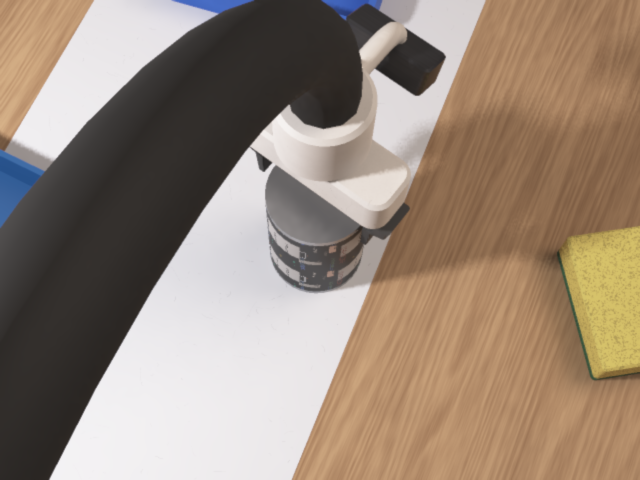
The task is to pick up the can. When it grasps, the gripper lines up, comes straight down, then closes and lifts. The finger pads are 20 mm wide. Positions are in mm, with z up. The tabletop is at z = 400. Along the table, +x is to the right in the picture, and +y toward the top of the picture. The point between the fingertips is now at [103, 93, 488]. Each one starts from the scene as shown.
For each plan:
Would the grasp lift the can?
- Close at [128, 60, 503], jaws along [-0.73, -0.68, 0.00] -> No.
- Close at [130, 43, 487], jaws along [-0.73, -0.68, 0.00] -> No.
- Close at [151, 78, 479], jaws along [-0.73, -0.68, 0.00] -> No.
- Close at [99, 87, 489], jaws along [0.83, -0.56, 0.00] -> Yes.
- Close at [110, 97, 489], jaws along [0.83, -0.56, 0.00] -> Yes.
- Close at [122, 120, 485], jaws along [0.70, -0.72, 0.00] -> No.
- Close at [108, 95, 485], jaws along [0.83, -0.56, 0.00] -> Yes.
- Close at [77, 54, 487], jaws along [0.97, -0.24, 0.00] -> No.
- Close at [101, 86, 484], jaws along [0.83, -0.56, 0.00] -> Yes.
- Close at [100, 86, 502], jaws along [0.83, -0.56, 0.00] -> Yes.
